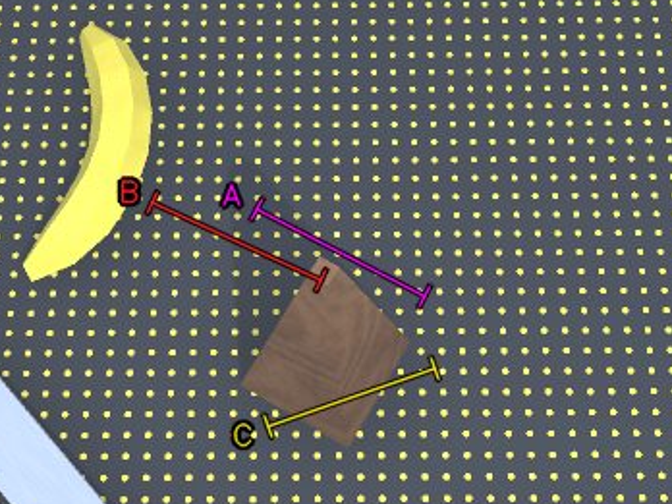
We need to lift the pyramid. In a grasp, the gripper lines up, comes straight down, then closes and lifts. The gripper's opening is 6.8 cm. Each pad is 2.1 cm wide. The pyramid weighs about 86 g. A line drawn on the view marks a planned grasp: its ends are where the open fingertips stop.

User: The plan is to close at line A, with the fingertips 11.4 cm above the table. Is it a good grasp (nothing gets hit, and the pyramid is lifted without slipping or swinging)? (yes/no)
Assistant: yes
